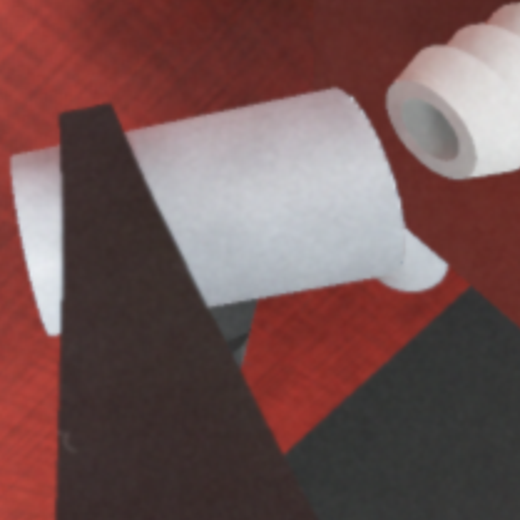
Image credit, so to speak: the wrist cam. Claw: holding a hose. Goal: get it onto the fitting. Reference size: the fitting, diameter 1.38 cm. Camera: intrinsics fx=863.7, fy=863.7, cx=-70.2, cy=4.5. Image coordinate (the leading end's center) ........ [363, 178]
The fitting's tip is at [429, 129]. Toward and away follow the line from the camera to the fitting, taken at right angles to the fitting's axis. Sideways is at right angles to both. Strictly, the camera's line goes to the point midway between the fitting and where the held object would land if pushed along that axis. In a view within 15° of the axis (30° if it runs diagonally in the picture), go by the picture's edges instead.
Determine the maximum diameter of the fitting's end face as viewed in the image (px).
119
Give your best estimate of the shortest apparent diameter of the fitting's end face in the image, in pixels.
61
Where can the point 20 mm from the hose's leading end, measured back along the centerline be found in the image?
[161, 217]
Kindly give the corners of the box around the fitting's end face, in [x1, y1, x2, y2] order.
[386, 80, 477, 178]
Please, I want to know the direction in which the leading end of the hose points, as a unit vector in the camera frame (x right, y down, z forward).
[0.96, -0.23, -0.14]
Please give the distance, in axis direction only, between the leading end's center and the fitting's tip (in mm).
7.8
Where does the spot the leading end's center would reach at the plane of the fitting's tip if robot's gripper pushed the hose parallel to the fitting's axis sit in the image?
[426, 143]
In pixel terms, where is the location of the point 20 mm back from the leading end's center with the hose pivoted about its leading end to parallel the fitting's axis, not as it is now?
[193, 273]
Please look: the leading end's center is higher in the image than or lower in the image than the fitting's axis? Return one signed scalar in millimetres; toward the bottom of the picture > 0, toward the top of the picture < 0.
1.0
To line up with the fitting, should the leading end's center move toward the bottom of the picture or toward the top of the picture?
up
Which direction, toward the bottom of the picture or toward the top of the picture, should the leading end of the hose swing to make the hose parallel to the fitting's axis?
up
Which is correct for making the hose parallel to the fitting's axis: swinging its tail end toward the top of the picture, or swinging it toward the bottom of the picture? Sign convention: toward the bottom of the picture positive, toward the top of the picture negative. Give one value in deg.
18
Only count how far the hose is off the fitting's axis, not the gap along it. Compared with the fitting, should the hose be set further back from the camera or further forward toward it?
Further forward
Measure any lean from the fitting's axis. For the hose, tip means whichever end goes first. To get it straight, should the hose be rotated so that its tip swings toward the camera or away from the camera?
Away from the camera
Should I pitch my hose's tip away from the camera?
Yes.
